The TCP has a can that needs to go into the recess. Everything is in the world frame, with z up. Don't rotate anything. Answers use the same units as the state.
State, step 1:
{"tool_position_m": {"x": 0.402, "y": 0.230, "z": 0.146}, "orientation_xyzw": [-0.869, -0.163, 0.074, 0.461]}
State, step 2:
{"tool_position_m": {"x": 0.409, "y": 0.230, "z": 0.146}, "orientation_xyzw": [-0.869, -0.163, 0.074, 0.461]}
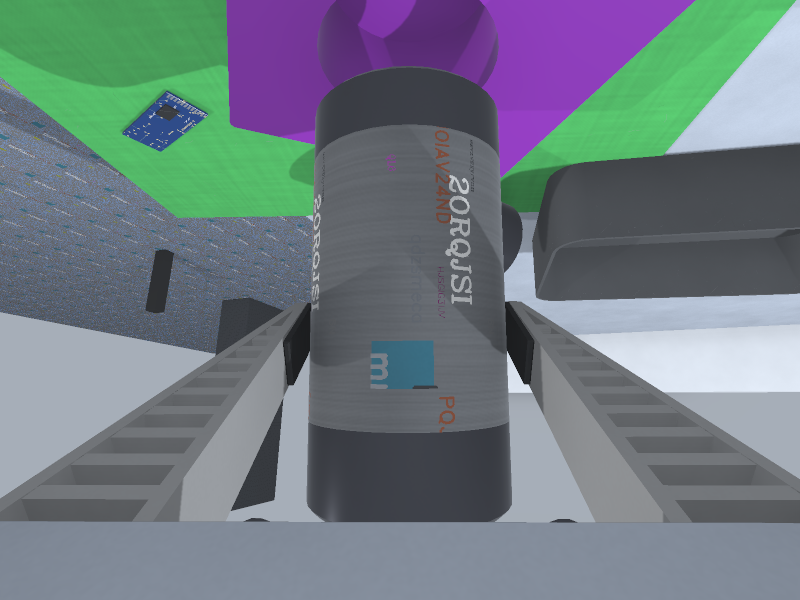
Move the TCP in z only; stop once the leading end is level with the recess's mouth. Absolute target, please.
{"x": 0.409, "y": 0.230, "z": 0.118}

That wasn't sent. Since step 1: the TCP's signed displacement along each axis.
{"x": 0.007, "y": 0.000, "z": 0.000}

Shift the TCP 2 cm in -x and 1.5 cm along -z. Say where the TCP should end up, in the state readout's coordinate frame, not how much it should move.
{"x": 0.389, "y": 0.230, "z": 0.131}

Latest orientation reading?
[-0.869, -0.163, 0.074, 0.461]
